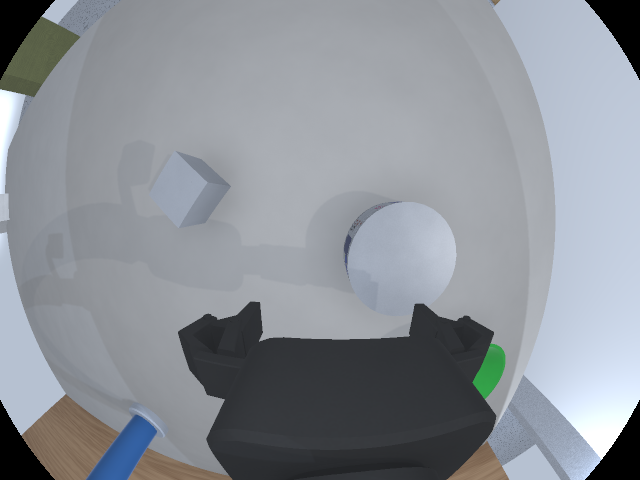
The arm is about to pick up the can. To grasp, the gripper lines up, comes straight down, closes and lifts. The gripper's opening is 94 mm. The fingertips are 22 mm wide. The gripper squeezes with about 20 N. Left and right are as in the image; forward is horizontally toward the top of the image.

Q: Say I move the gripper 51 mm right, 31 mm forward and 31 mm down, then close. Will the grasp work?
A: Yes

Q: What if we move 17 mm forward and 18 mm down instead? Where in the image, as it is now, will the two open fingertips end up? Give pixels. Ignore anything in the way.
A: [266, 282] and [405, 284]

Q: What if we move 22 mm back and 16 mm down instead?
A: [270, 333] and [399, 334]

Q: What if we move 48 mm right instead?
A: [340, 320] and [471, 311]

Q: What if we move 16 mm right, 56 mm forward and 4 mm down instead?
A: [283, 225] and [441, 230]

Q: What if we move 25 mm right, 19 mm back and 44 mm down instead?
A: [307, 314] and [417, 312]

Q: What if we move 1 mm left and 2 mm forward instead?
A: [259, 315] and [410, 317]
